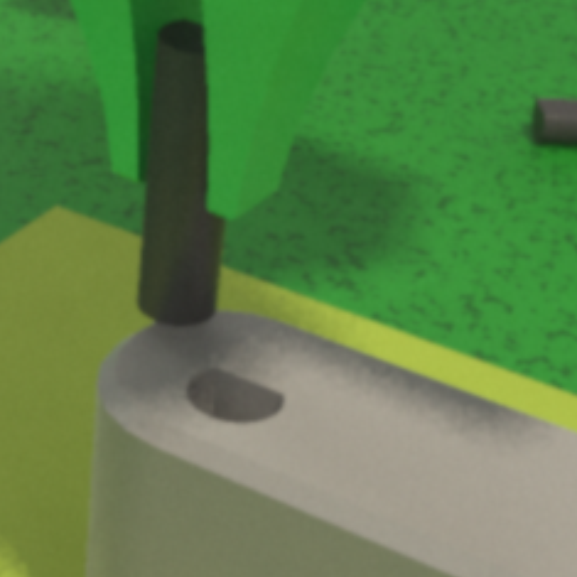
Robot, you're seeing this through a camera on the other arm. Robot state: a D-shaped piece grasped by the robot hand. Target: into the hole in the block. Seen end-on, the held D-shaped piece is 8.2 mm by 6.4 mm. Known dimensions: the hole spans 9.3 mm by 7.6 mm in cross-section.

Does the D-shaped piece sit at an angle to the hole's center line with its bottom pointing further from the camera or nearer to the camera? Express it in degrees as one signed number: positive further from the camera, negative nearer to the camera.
+1

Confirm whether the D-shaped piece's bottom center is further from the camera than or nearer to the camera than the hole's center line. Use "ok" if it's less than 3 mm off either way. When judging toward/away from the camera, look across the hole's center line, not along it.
Further

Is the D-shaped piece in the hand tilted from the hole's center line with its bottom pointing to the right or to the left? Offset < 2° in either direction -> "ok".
ok

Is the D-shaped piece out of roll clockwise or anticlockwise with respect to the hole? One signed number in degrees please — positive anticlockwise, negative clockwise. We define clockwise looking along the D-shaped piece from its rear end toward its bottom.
-3

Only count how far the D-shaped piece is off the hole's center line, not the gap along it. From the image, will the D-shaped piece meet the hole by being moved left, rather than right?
No

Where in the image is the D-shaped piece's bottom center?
[176, 303]

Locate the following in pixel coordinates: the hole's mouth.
[235, 394]

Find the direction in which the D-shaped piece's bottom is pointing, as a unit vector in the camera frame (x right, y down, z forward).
[-0.03, 0.87, 0.49]

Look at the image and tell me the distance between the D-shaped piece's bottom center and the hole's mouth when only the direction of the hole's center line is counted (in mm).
1 mm

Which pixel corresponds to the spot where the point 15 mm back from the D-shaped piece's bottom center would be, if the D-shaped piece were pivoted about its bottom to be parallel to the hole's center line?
[187, 172]

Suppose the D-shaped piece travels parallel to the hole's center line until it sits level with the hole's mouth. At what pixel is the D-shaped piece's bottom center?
[175, 316]
